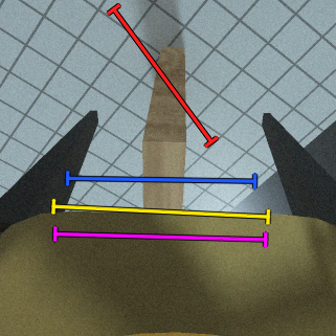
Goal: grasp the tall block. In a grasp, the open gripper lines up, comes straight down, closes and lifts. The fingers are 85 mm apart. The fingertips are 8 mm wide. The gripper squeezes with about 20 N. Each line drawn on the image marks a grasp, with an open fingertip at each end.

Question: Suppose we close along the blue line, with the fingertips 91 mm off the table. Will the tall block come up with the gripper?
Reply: Yes
